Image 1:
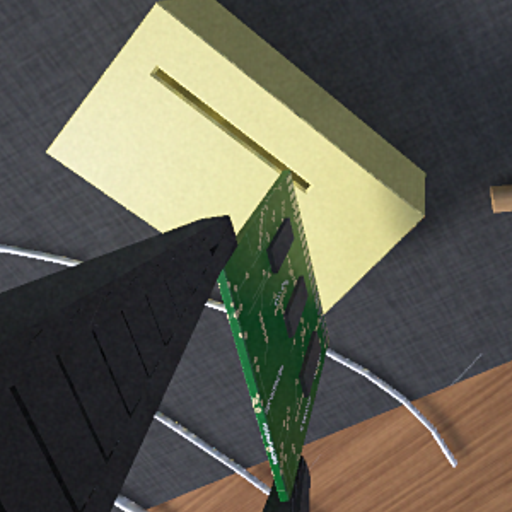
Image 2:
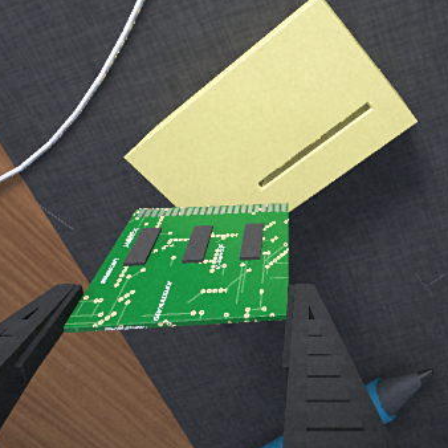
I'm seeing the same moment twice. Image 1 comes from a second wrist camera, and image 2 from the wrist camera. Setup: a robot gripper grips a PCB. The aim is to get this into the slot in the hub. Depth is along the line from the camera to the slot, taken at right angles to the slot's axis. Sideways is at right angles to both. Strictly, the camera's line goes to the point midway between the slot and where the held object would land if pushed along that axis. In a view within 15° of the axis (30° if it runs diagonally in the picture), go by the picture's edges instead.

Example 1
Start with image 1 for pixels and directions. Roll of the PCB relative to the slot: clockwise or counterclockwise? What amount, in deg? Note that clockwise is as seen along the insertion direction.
clockwise, 39 degrees
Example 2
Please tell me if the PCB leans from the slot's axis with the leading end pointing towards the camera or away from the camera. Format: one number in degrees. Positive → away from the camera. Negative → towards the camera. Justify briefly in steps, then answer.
Leading end at (307, 257)
30 mm back along its center line: (268, 355)
If it were straight, that would be at (266, 364)
The difference has a component of 9.3 px towards the camera
At about 4.63 px/mm, that's 9.3 / 4.63 = 2.0 mm
Its tail end leans asin(2.0 / 30) = 4° that way, so its leading end points away from the camera
Final answer: 4
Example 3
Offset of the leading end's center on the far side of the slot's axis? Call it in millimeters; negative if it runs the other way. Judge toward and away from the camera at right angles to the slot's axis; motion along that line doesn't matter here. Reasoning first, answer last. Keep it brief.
Image 1: leading end at (307, 257), slot at (234, 132)
Image 2: leading end at (213, 207), slot at (312, 148)
Let g be the gap along the axis, d the offset away from image 1's camera, and s the offset to the right in image 1
s ≈ 30.8 mm
In image 1 it looks 9.9 mm out along the axis: 0.51 g + 0.83 d - 0.21 s = 9.9
In image 2 it looks 18.3 mm out along the axis: 0.45 g - 0.59 d + 0.67 s = 18.3
Solving: g = 11.4 mm, d = 12.7 mm
Final answer: 12.7
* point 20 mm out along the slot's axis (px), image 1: (196, 168)
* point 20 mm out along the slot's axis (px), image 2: (312, 181)
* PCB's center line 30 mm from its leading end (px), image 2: (187, 292)
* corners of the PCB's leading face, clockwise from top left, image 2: (138, 208), (287, 202), (287, 207), (139, 213)
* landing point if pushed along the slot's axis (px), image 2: (223, 186)
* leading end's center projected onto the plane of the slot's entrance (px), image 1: (318, 230)
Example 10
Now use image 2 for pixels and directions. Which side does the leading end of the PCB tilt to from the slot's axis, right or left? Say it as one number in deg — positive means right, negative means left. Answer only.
-4
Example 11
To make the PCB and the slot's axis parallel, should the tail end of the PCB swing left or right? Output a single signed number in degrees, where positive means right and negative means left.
-4
